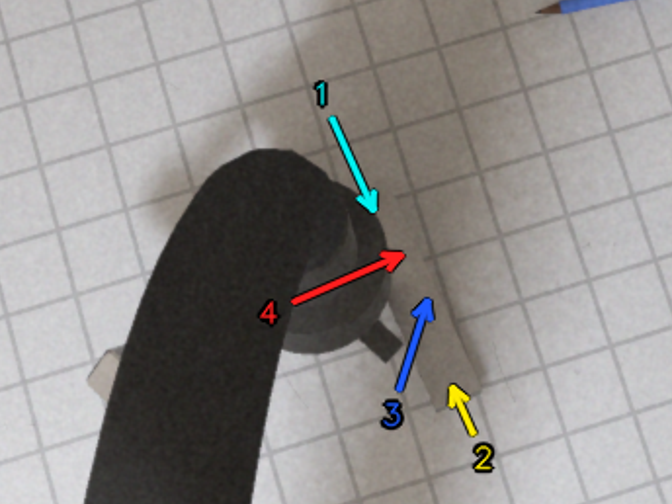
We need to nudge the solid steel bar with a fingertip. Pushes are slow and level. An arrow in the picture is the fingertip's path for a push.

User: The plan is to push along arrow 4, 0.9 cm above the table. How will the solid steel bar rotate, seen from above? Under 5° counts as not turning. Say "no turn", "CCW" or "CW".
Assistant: CW
